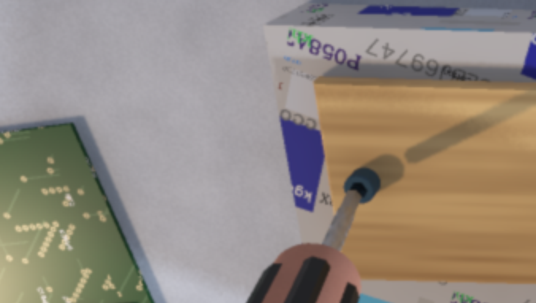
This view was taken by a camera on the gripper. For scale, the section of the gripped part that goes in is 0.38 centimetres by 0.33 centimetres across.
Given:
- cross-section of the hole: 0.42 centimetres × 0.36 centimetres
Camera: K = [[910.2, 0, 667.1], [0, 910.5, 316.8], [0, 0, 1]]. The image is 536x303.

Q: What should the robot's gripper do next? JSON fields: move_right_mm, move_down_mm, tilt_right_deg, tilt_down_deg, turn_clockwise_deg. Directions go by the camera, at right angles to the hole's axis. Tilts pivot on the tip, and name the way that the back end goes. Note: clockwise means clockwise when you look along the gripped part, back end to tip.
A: {"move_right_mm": 0.0, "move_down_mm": -0.1, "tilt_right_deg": -8, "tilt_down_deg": -1, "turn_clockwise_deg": 2}
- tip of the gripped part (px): [353, 197]
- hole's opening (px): [358, 190]
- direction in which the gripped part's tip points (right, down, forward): [-0.14, -0.49, 0.86]
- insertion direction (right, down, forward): [0.00, -0.48, 0.88]
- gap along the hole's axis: 4 mm
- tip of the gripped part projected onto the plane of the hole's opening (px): [358, 190]
